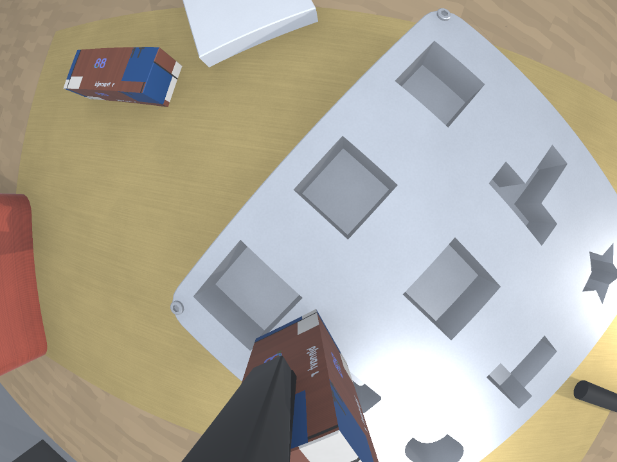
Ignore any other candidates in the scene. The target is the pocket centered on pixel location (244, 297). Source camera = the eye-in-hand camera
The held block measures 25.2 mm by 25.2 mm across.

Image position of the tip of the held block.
[301, 351]
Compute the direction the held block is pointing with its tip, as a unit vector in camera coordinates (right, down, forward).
[-0.03, -0.06, 1.00]
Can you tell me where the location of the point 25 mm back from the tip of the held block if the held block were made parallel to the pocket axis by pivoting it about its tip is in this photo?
[290, 384]
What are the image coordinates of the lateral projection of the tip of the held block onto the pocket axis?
[242, 299]
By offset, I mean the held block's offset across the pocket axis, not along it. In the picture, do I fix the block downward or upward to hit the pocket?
Fix it upward in the picture.
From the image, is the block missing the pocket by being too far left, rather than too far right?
No
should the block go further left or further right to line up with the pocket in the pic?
further left
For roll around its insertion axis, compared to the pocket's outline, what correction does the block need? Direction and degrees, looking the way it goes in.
Counterclockwise 20°
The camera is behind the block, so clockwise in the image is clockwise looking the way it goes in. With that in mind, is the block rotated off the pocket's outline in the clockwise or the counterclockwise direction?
It's rotated off in the clockwise direction.
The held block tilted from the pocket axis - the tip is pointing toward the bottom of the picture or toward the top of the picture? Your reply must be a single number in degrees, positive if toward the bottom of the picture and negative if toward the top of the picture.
0
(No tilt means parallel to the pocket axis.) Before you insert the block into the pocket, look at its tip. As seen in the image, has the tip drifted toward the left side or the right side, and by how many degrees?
The left side, 9 degrees
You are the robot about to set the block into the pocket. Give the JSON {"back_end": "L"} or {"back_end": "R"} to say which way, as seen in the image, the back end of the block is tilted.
{"back_end": "R"}
